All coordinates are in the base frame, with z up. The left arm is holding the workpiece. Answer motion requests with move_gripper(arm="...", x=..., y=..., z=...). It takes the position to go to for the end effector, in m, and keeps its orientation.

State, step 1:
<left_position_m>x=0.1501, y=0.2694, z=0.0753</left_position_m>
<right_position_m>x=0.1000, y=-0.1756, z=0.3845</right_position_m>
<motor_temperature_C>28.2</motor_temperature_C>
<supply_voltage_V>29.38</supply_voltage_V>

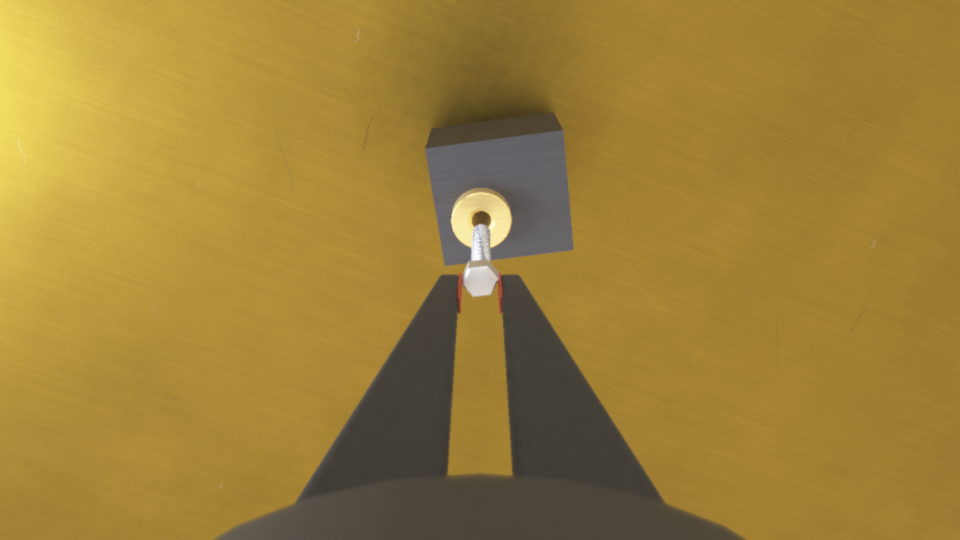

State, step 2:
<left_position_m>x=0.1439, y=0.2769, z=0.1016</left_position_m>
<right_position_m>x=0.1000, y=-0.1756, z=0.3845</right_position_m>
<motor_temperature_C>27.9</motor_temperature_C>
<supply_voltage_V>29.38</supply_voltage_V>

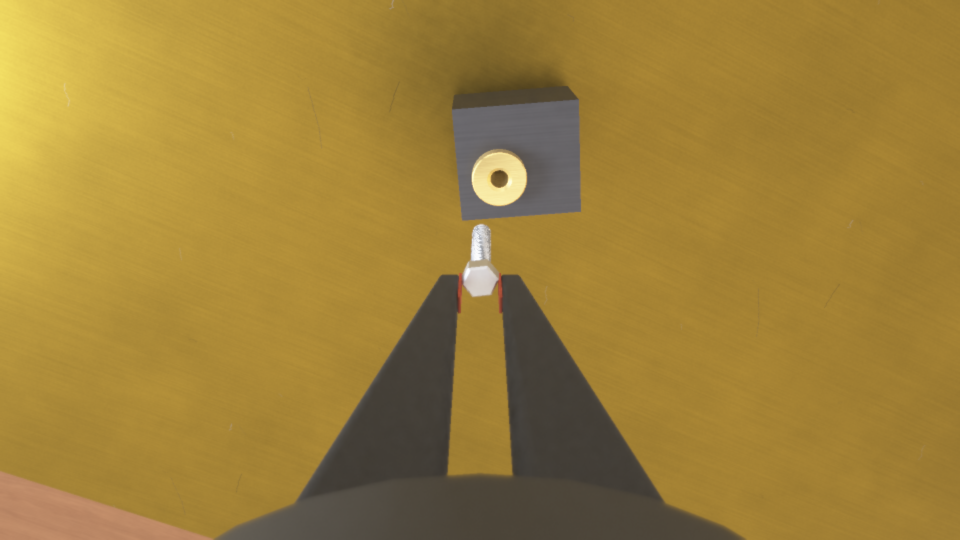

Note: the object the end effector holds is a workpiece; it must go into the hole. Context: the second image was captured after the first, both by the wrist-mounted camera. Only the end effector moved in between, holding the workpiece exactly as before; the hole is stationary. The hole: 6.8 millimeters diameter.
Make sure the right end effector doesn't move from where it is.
move_gripper(arm="right", x=0.1000, y=-0.1756, z=0.3845)
